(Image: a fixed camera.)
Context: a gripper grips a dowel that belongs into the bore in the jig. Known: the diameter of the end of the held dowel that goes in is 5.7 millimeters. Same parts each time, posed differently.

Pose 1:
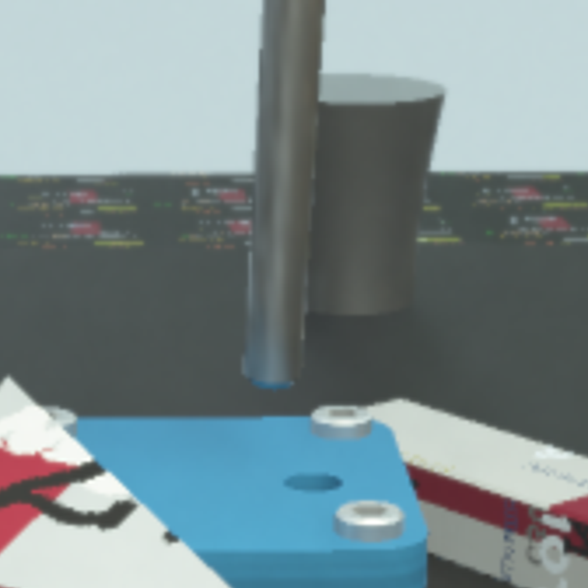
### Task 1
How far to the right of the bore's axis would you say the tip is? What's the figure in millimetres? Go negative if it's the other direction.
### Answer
-4.2
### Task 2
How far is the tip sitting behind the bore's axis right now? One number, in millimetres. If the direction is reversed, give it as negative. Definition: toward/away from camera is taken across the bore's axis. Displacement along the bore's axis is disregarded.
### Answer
2.3
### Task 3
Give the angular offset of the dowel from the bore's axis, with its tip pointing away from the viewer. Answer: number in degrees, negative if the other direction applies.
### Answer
4
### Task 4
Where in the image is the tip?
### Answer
(271, 382)
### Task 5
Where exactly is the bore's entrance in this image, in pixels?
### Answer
(313, 482)
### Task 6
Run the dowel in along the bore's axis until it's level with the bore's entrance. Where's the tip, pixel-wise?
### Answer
(271, 475)

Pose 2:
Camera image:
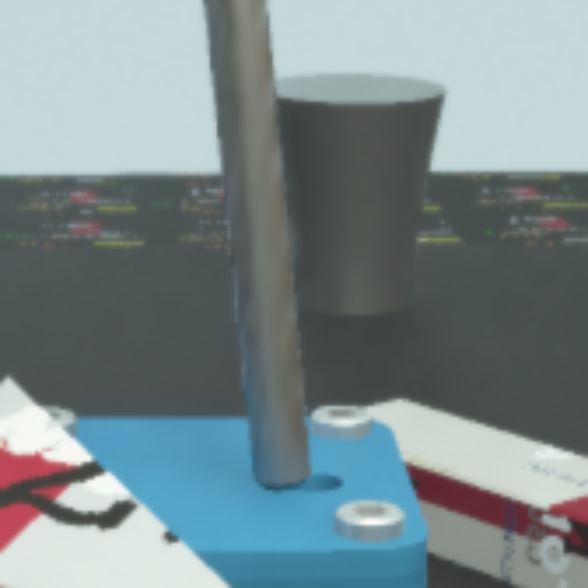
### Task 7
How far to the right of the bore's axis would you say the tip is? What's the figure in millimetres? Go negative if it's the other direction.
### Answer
-3.0
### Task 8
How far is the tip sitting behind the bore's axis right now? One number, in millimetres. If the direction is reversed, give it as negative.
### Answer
-2.9
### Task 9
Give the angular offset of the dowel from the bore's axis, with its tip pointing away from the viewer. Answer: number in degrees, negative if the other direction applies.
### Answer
-1
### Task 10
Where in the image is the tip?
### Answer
(283, 485)
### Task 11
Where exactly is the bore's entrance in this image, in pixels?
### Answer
(313, 482)
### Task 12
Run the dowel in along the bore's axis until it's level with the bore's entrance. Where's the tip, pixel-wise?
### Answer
(283, 491)

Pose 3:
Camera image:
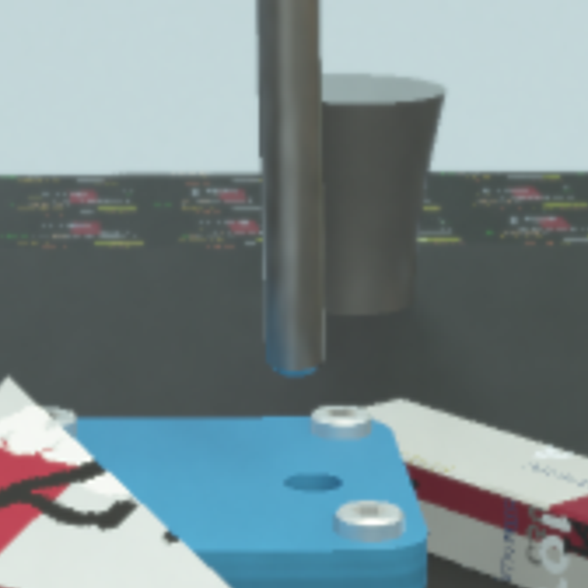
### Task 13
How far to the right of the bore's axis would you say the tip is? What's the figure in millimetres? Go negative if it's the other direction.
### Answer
-1.8
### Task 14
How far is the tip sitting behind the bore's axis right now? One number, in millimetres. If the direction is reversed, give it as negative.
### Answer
-2.8
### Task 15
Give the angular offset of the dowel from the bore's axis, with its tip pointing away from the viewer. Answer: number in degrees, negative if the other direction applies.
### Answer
7
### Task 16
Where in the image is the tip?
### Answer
(295, 368)
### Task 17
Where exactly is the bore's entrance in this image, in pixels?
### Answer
(313, 482)
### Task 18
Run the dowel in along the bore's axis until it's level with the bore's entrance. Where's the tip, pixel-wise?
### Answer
(294, 490)

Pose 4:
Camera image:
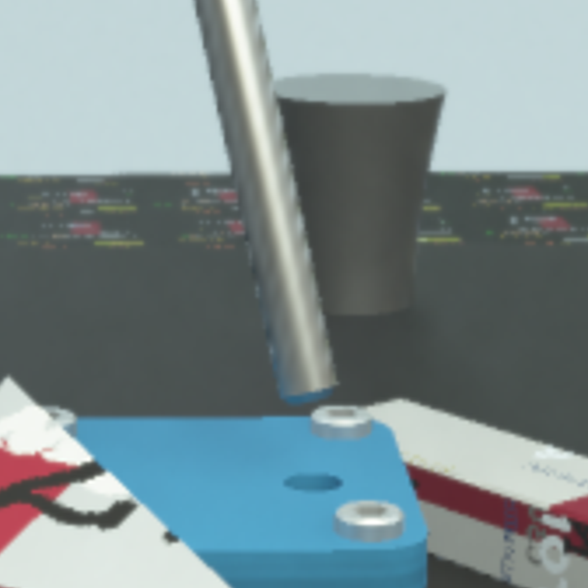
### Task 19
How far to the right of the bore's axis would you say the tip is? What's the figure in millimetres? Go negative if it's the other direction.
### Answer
-0.4
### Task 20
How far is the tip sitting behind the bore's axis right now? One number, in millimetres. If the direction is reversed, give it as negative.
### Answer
-2.0
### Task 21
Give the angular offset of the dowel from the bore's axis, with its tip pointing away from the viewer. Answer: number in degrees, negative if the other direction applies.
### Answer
-11
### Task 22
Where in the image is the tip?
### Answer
(310, 400)
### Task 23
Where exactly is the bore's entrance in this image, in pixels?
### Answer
(313, 482)
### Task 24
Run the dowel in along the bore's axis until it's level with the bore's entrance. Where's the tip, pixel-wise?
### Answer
(309, 488)

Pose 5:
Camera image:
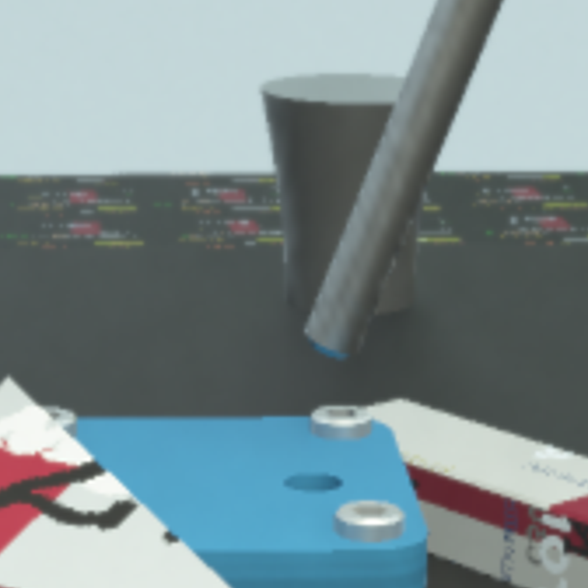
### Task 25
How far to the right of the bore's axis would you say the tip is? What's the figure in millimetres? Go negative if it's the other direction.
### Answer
1.3
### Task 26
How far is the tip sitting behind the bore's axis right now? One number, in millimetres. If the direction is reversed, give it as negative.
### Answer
7.2
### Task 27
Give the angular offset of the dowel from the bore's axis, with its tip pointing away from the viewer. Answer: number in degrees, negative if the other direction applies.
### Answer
4
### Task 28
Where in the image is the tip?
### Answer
(328, 349)
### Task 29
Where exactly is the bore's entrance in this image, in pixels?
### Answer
(313, 482)
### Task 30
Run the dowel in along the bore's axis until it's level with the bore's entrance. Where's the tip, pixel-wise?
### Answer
(326, 461)

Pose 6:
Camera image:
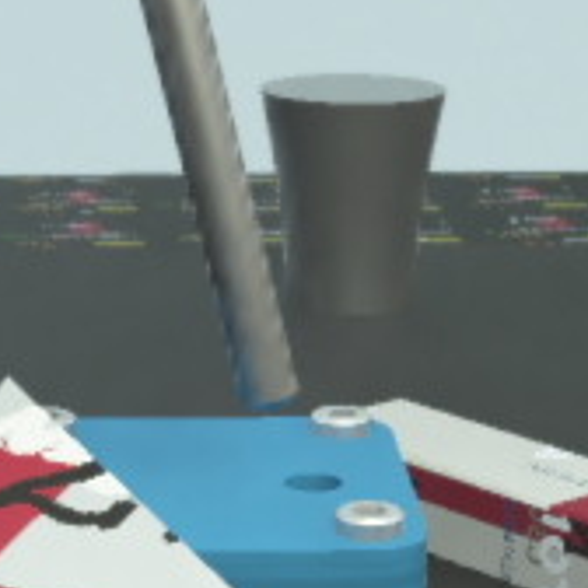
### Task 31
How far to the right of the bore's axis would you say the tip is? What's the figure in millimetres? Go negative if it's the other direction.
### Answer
-4.1
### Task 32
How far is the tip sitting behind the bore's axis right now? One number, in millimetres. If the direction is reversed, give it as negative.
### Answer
-2.3
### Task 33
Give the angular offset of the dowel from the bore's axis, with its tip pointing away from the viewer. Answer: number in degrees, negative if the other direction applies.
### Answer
-2
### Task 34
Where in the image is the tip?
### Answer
(272, 405)
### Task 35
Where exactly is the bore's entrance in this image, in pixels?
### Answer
(313, 482)
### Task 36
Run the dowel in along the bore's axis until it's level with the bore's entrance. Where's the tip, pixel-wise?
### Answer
(272, 489)
